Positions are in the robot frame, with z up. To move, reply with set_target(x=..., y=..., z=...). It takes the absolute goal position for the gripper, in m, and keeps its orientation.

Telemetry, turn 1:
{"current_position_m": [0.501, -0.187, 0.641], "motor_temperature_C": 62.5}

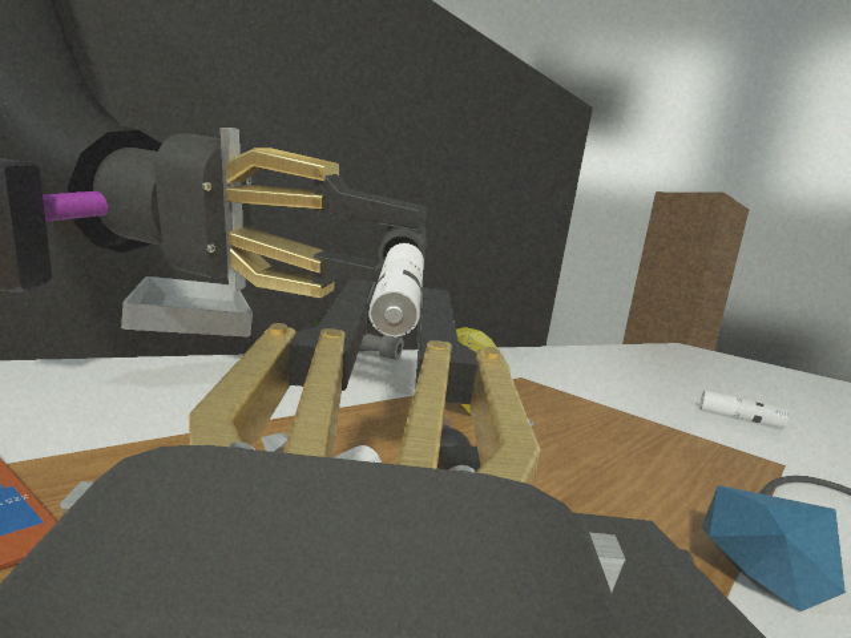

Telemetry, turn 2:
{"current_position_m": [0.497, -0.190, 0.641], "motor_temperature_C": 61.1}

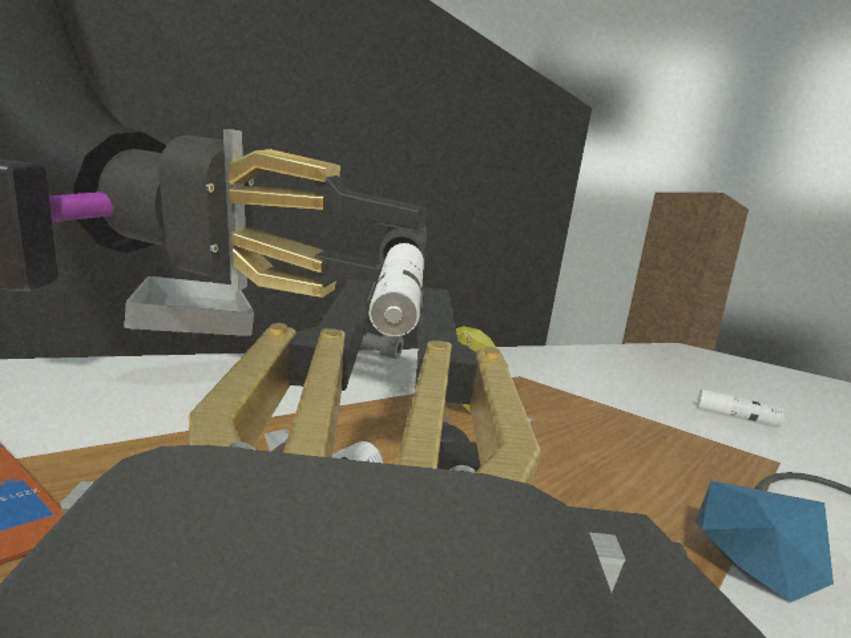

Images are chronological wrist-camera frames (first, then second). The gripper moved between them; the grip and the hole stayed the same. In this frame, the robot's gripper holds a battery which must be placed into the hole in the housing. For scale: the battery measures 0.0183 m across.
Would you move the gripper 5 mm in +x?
set_target(x=0.502, y=-0.190, z=0.641)

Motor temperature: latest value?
61.1 C
